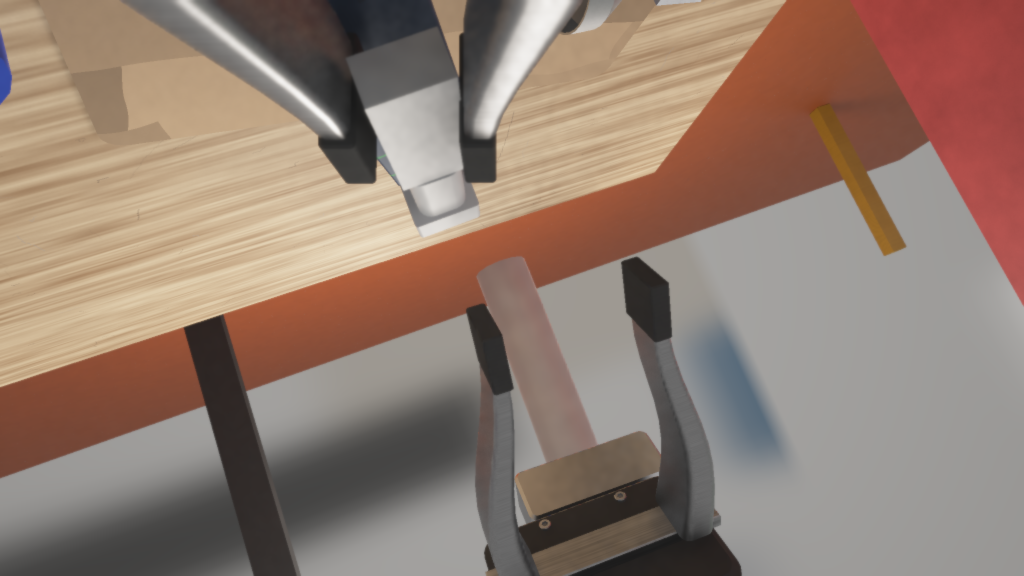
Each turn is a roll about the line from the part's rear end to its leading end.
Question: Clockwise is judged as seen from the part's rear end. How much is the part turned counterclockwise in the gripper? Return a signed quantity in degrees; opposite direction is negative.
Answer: 20
